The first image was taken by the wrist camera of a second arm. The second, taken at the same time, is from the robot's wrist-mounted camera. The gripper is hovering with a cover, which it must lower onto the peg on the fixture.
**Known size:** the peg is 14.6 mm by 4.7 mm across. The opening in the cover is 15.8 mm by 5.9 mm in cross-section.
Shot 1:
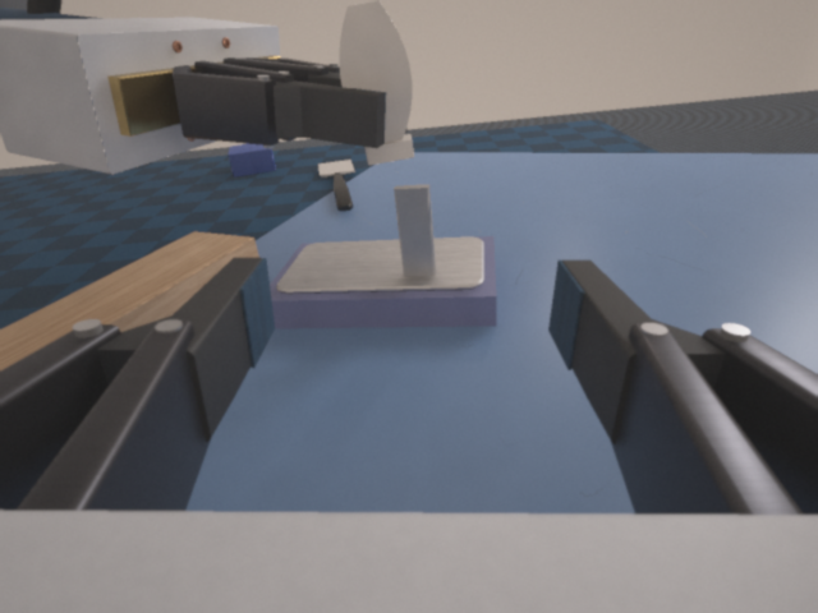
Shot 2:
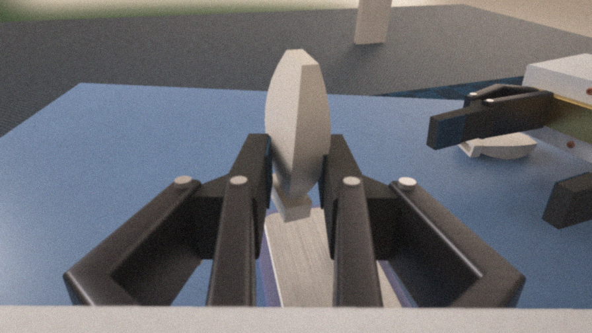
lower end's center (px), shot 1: (391, 158)
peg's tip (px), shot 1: (411, 186)
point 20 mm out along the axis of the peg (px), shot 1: (407, 136)
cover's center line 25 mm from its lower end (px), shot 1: (381, 102)
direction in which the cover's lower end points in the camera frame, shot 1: [0.16, 0.84, 0.52]
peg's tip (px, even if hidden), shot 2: (353, 181)
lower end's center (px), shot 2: (287, 202)
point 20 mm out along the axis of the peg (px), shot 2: (359, 145)
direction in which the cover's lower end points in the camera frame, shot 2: [-0.09, 0.79, 0.61]
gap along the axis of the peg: 3 mm
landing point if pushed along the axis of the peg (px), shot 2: (287, 208)
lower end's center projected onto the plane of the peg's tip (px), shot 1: (392, 165)
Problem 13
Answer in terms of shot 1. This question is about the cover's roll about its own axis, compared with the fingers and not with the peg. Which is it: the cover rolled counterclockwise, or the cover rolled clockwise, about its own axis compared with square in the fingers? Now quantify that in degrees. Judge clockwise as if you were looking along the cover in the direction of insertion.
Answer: 22° counterclockwise
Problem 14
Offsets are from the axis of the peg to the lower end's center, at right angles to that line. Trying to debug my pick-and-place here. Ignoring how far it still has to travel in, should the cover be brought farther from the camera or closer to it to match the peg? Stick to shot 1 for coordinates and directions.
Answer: Closer
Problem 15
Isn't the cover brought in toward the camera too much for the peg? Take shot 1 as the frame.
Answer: No
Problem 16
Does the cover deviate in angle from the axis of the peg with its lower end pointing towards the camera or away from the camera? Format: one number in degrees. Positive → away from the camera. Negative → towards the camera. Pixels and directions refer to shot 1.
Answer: 1
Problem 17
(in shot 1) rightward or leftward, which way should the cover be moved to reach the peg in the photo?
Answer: rightward
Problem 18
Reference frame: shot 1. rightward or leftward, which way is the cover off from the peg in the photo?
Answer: leftward
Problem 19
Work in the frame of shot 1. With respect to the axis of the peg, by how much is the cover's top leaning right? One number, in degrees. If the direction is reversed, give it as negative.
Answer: -4
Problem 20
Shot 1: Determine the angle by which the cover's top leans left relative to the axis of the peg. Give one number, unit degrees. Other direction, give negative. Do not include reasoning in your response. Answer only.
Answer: 4
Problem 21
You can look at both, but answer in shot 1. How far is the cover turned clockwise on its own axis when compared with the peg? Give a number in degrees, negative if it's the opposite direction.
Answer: -9
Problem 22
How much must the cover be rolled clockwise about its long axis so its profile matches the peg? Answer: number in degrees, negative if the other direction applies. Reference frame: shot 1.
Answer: 9
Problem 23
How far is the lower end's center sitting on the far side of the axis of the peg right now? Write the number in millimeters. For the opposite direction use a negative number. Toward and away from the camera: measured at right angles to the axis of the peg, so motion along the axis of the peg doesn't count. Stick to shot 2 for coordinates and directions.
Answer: -25
